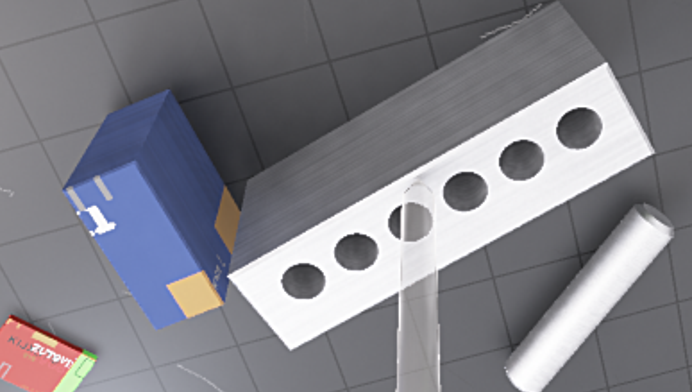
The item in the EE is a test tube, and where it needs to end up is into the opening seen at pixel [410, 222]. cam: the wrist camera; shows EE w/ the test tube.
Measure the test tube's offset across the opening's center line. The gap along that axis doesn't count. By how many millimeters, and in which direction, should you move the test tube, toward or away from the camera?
11.4 mm away from the camera
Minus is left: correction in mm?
-3.6 mm
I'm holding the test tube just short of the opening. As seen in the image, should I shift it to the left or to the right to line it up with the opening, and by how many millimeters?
To the left, 3.6 mm
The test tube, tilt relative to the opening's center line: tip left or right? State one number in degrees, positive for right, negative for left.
5.2
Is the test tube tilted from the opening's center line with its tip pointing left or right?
right
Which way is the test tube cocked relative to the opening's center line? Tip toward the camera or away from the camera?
toward
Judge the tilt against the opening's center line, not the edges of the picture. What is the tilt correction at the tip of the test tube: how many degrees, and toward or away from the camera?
3.7° away from the camera
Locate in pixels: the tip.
x=418, y=182
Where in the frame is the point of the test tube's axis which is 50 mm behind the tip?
x=418, y=319
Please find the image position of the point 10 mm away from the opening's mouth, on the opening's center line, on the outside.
x=413, y=243
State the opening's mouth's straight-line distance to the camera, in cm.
22.4 cm
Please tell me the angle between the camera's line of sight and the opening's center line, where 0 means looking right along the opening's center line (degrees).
31.8 deg
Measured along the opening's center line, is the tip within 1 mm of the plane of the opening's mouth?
yes
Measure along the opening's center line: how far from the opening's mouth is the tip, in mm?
0.3 mm
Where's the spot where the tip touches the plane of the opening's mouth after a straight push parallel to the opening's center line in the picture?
x=418, y=181
